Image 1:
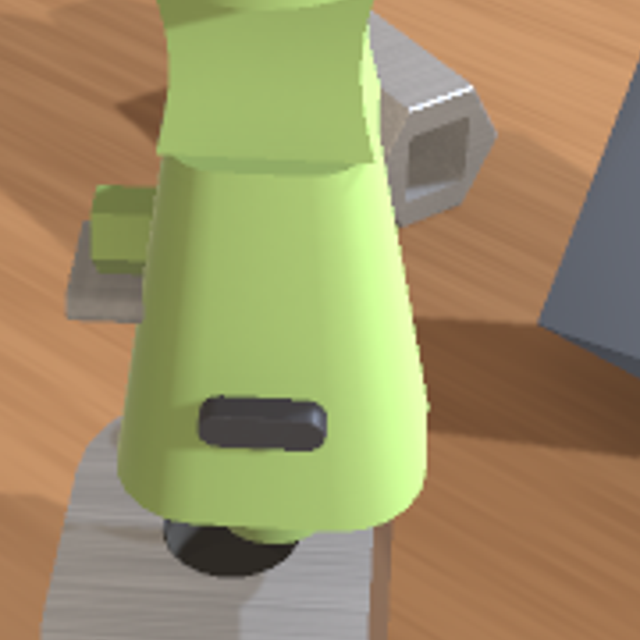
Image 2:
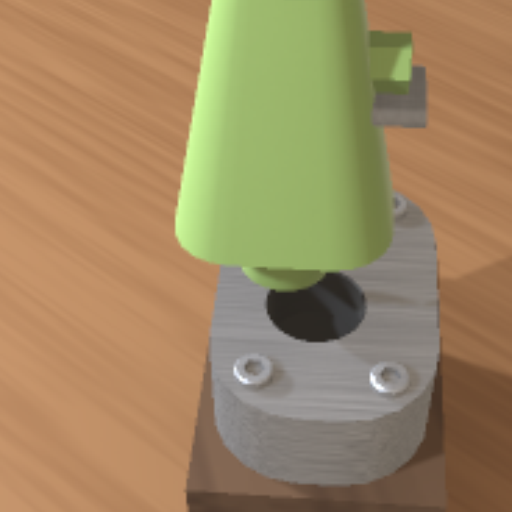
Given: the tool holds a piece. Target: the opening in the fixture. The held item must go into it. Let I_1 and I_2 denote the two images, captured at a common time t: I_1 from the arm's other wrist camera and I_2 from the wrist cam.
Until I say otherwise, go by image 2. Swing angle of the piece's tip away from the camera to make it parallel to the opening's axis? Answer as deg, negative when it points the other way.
4
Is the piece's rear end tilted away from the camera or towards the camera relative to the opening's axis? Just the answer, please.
Away
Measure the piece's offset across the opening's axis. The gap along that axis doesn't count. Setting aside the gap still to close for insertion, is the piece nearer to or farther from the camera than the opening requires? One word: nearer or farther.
farther
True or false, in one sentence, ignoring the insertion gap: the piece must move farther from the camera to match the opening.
False, it must not move farther from the camera.
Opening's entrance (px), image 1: (232, 526)
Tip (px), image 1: (274, 495)
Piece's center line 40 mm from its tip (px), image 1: (269, 44)
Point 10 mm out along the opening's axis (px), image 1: (229, 436)
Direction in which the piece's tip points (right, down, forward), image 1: [0.00, 0.59, 0.81]
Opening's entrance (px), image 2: (316, 303)
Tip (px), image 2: (285, 260)
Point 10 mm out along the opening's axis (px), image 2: (318, 241)
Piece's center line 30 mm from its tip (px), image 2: (287, 18)
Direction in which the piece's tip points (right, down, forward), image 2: [0.00, 0.72, 0.69]
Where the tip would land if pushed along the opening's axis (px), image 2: (285, 292)
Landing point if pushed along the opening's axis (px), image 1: (275, 541)
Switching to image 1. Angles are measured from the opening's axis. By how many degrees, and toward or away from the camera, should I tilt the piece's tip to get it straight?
4 degrees, toward the camera.
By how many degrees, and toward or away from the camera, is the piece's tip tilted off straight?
4 degrees, away from the camera.
